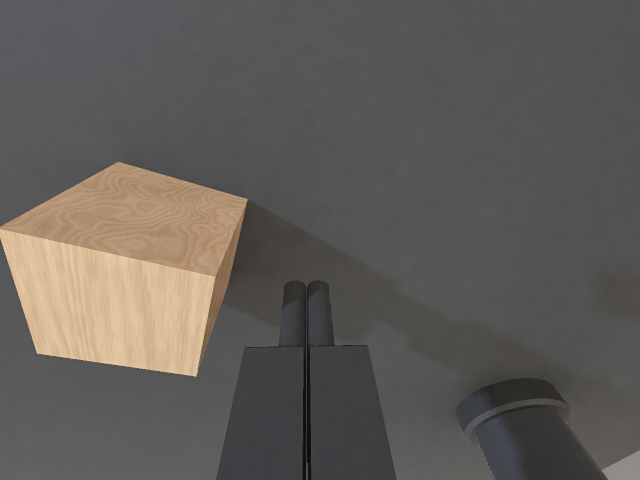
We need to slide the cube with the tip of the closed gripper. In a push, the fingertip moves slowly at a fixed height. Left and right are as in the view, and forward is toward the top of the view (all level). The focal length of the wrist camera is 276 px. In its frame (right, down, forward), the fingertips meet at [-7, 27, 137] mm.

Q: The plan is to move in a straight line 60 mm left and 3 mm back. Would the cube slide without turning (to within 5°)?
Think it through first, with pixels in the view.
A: The push goes from [306, 295] to [184, 302].
In the view, it goes mostly left.
The center of mass is at [156, 266]. Projected to the push's height, it's at [160, 260].
The push's line passes below the center of mass.
Pushing left, below the center of mass, turns it clockwise.
Answer: No.
